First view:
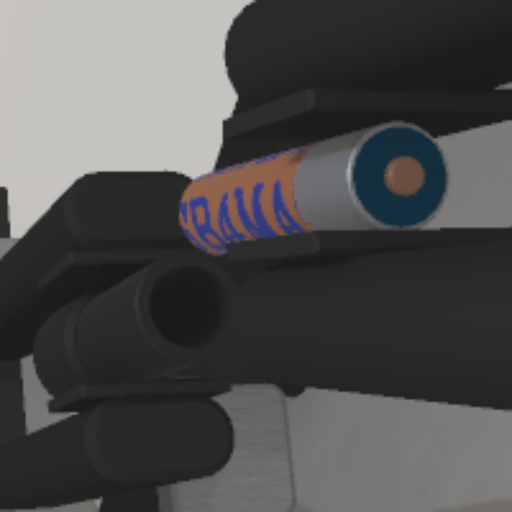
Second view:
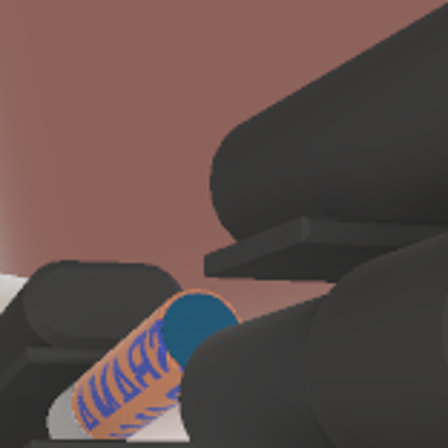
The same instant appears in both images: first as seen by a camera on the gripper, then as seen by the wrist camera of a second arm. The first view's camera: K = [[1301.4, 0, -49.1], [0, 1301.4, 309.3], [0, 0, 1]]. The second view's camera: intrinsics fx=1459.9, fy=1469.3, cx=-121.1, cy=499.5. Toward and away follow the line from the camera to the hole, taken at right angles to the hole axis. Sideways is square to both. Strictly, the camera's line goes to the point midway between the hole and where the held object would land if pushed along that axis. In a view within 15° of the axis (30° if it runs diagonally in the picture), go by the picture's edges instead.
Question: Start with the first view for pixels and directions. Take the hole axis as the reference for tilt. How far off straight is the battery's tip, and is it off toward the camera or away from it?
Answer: 5°, away from the camera
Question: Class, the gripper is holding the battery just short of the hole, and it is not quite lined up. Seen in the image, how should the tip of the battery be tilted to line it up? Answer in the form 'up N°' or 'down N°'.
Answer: down 8°
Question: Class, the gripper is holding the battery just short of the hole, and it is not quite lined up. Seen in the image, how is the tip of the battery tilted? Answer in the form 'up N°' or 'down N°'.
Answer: up 8°
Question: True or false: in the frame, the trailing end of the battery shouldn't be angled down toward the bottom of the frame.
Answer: True
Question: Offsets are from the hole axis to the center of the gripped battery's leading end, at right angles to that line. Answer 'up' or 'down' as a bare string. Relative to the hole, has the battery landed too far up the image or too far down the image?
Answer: up
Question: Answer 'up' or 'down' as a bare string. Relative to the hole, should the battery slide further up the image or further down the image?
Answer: down
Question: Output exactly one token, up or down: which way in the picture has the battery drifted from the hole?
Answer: up
